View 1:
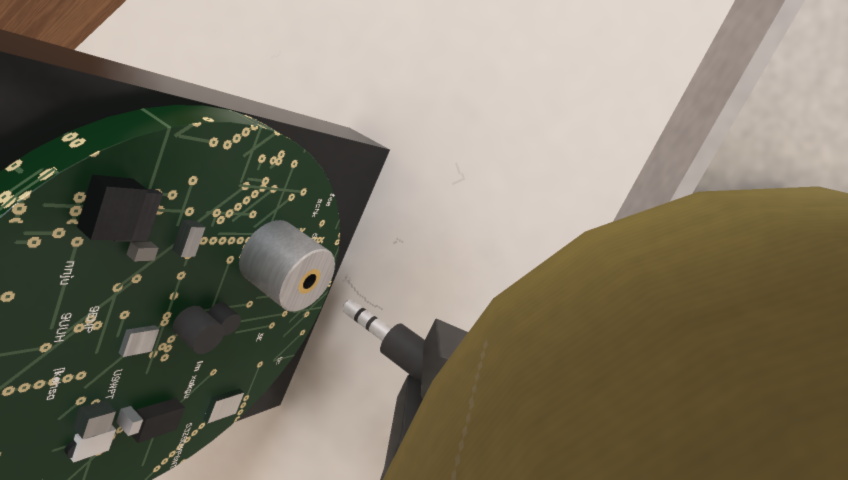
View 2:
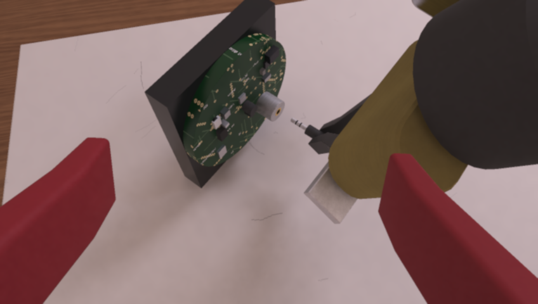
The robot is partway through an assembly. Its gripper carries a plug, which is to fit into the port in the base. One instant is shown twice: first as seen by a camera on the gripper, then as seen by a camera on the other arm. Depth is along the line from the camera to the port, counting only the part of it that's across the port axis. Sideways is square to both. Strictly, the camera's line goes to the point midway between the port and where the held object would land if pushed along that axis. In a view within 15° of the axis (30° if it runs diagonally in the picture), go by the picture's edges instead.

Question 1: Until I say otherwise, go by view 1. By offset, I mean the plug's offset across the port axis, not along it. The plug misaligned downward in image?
No
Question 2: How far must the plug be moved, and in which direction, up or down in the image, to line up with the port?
0.7 mm down
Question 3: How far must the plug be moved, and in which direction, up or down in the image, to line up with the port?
0.7 mm down
